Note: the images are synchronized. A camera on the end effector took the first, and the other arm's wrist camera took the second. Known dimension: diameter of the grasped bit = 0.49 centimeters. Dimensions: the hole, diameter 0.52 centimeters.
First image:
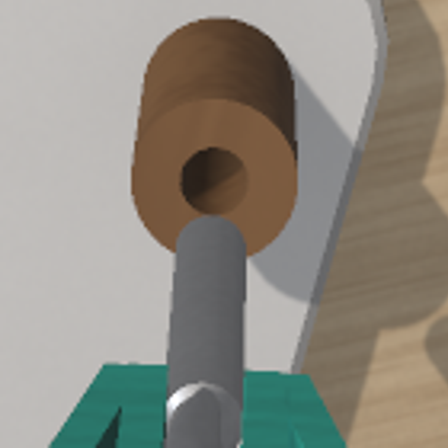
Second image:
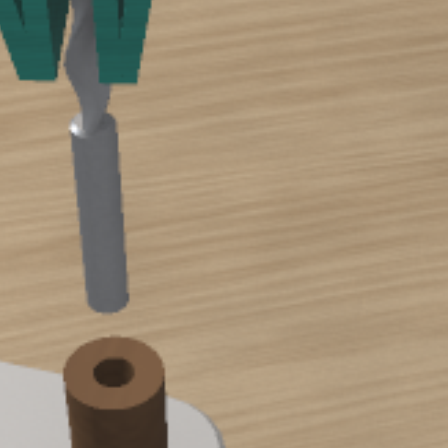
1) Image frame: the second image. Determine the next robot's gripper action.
It's lined up and straight, so push it straight in.
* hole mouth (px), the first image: (214, 181)
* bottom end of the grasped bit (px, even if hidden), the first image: (211, 247)
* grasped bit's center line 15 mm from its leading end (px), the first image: (206, 345)
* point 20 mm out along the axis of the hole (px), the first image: (208, 299)
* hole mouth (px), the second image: (113, 372)
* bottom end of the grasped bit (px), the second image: (108, 302)
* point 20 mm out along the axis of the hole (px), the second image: (103, 248)
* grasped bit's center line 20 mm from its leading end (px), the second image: (96, 164)
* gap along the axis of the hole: 11.7 mm
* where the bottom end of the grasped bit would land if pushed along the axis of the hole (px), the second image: (113, 372)
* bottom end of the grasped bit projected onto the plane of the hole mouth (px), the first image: (214, 181)
